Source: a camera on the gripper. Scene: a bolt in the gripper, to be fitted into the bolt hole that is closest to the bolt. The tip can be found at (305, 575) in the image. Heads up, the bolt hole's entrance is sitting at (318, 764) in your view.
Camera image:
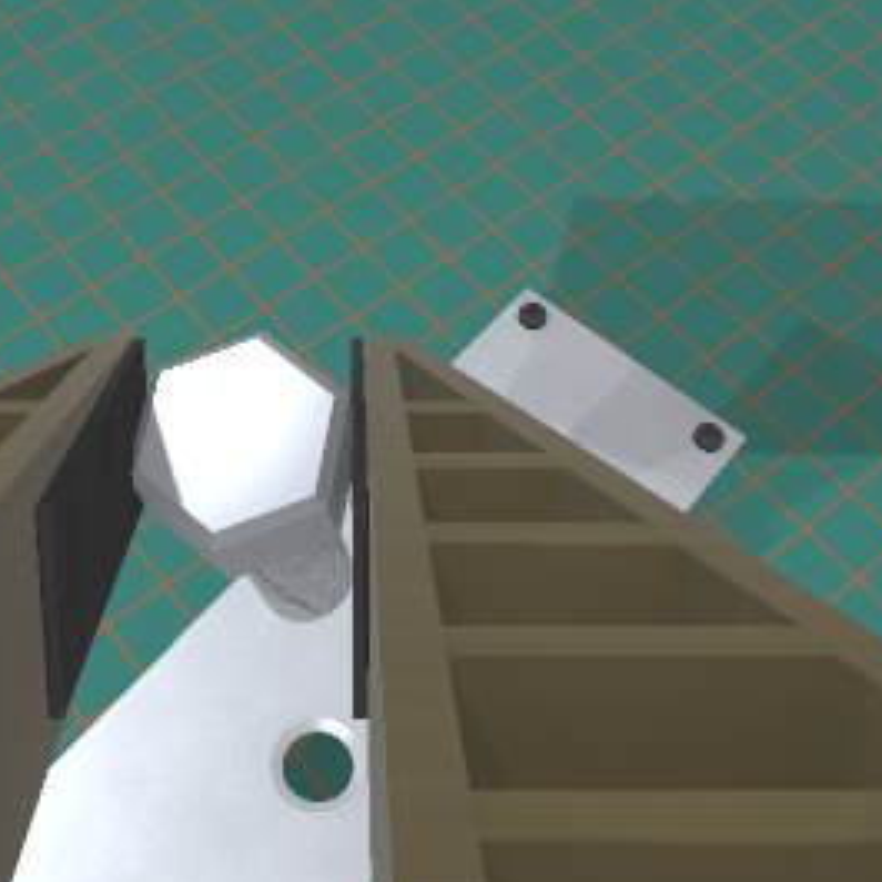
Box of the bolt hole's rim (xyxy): [282, 729, 353, 800]
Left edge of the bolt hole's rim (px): (282, 763)
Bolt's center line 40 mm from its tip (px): (250, 463)
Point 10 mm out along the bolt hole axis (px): (318, 746)
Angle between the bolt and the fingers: 40°
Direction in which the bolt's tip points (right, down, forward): [0.10, 0.40, 0.91]
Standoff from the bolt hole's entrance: 79 mm
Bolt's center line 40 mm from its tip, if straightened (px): (308, 406)
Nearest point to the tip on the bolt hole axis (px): (327, 574)
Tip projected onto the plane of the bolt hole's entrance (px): (302, 765)
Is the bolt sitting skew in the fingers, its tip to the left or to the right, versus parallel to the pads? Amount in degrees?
Right, 6°
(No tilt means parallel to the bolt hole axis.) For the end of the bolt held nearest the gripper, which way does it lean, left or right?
left
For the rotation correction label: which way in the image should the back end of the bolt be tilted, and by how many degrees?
Right, 8°
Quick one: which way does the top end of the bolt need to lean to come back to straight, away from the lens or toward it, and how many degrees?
Away from the lens, 9°
